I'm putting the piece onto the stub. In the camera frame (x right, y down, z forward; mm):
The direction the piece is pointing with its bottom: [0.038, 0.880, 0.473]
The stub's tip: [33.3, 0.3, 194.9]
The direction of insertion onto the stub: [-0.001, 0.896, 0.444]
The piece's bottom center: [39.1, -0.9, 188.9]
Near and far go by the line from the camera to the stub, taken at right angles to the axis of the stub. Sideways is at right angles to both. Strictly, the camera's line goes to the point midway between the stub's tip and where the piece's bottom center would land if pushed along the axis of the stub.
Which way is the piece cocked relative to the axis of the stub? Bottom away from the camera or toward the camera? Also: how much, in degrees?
2.3° away
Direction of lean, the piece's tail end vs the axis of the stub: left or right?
left
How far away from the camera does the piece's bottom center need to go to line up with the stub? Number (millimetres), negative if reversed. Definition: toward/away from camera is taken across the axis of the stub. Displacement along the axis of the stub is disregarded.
+3.6
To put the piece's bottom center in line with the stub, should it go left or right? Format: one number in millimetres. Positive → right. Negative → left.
-6.7
